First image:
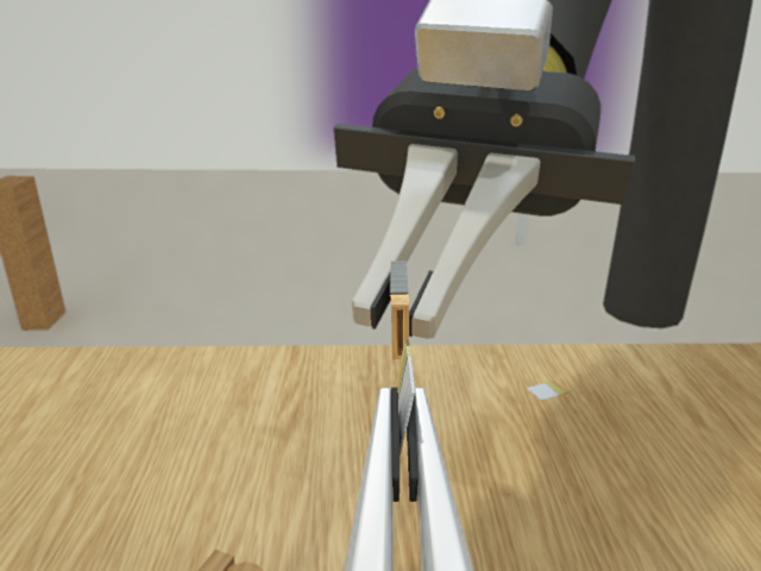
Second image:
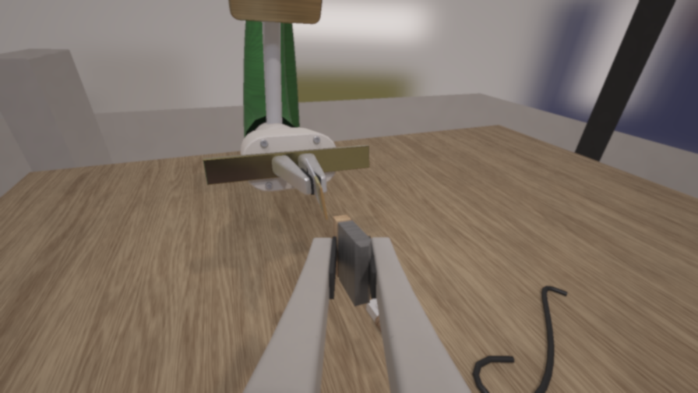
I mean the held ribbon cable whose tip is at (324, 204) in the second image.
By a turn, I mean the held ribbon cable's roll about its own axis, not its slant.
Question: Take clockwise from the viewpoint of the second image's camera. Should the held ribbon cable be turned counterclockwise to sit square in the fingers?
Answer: no
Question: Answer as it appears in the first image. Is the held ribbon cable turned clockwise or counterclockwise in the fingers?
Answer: clockwise
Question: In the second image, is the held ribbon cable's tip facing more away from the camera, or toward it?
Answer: toward
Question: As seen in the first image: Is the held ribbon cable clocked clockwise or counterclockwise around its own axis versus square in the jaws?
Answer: clockwise
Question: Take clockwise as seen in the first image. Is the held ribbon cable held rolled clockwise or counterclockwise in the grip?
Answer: clockwise
